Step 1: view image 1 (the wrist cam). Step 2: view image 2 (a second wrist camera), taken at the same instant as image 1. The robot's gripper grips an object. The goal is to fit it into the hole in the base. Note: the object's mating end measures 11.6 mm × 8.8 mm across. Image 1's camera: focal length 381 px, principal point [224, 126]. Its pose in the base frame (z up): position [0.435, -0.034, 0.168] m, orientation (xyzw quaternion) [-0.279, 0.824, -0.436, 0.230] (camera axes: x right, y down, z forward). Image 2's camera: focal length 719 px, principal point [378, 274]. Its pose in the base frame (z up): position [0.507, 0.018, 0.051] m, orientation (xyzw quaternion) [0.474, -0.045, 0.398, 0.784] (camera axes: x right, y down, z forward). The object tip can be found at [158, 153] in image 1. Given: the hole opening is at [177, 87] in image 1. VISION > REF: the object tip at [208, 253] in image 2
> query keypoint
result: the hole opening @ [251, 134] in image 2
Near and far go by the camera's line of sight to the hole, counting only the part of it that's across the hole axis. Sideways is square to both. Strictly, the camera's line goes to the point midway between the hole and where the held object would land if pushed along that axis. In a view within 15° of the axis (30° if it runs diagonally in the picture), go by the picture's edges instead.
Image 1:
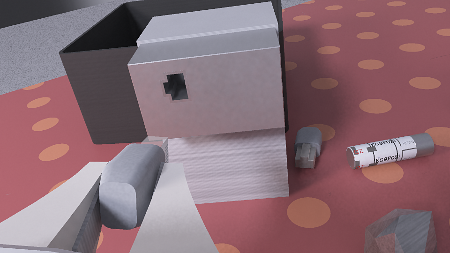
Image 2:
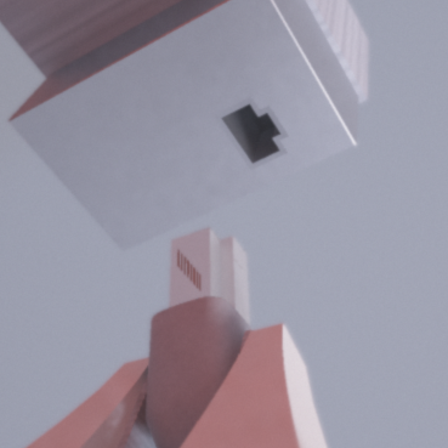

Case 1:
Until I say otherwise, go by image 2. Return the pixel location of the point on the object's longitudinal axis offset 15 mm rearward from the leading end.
[208, 330]
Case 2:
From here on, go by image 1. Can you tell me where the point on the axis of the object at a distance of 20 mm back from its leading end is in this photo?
[140, 177]
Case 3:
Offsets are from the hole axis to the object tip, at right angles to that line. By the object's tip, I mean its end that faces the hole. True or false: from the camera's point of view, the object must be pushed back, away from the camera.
False
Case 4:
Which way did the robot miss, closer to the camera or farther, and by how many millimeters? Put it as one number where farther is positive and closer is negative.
+1.8 mm
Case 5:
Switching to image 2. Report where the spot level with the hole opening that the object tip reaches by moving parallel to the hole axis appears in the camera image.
[248, 126]
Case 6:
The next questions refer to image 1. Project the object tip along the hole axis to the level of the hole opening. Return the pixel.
[177, 90]
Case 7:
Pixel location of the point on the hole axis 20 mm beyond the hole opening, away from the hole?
[170, 109]
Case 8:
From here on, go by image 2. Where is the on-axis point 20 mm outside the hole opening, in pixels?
[236, 182]
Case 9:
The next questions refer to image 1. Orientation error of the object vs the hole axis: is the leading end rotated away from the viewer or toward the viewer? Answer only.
Away
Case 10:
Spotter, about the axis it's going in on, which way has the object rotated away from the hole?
Clockwise
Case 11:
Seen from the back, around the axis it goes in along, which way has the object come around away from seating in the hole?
Clockwise
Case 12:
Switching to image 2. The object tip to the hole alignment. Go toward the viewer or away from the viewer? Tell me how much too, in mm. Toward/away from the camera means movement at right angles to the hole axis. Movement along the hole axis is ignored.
1.5 mm away
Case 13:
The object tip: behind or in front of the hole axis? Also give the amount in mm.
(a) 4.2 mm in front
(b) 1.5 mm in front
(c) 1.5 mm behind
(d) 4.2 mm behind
b
